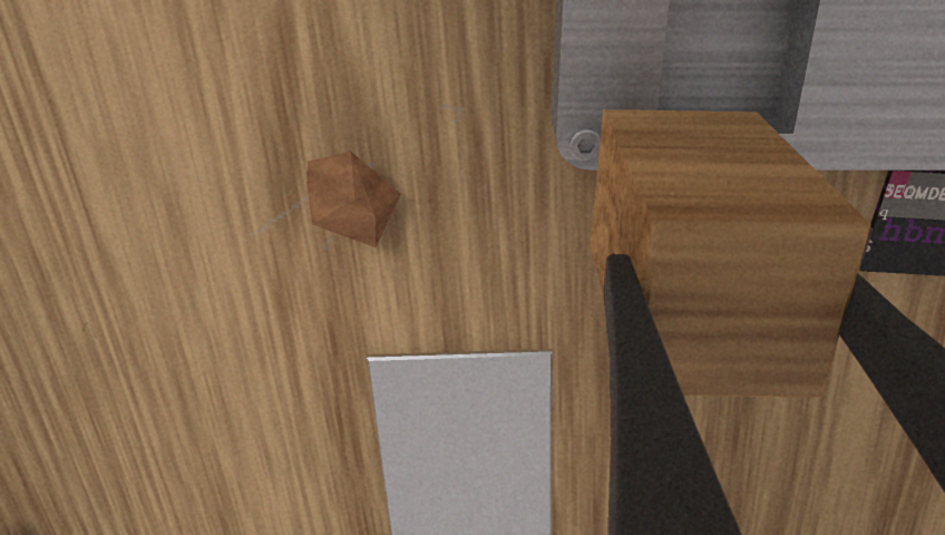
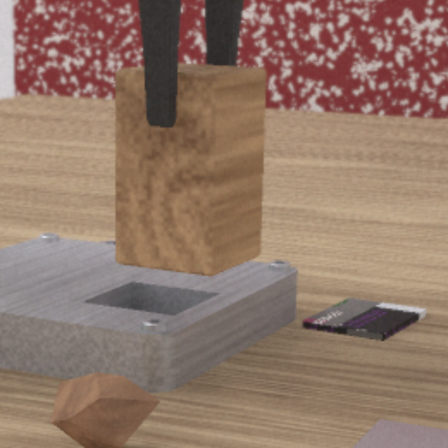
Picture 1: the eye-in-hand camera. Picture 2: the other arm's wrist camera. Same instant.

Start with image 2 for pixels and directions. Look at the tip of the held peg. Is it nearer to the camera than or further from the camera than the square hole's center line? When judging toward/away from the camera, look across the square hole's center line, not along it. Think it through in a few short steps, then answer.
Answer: Image 2: tip at (189, 260), square hole at (152, 297)
Image 1: tip at (668, 180), square hole at (734, 64)
Let g be the gap along the axis, d the offset away from image 2's camera, and s the offset to the right in image 2
s ≈ 9.0 mm
In image 2 it looks 8.9 mm out along the axis: 0.97 g + 0.24 d = 8.9
In image 1 it looks 21.2 mm across the axis (down is positive): -0.91 d + 0.42 s = 21.2
Solving: g = 13.9 mm, d = -19.1 mm
Final answer: Nearer
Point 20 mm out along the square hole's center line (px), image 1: (770, 95)
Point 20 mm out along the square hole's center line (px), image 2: (152, 220)
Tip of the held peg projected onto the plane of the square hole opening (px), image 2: (188, 317)
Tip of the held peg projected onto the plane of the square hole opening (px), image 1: (653, 152)
